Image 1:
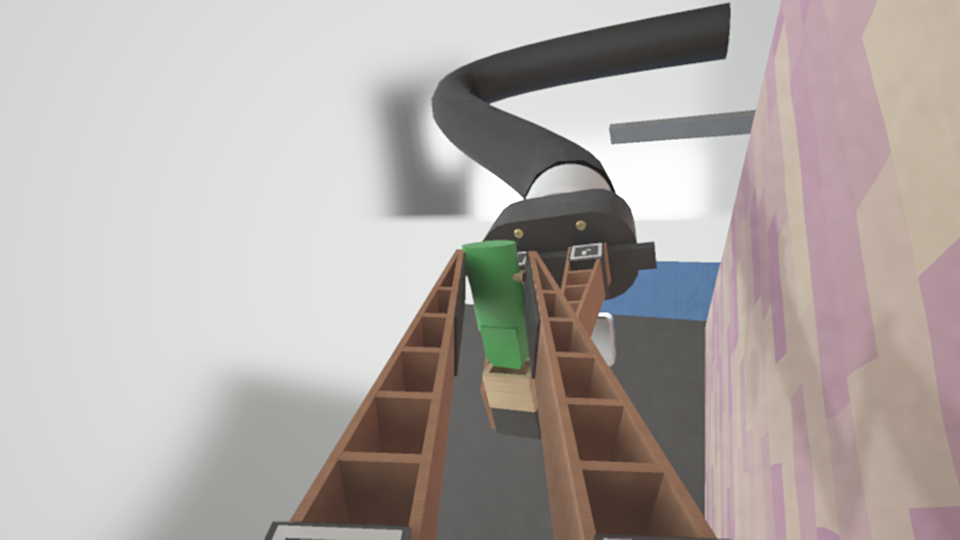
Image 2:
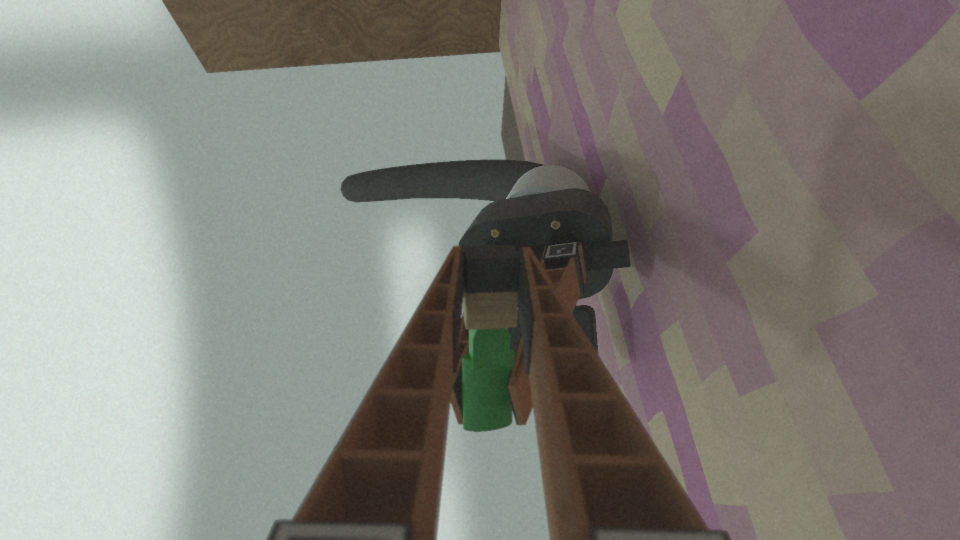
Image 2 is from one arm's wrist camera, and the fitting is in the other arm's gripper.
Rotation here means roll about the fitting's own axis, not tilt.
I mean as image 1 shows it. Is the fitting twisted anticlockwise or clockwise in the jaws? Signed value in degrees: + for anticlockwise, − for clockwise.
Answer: -27.6
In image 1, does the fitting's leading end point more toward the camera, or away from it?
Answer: away
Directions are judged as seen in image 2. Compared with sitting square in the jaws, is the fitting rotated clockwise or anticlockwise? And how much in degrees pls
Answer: anticlockwise, 27.6°
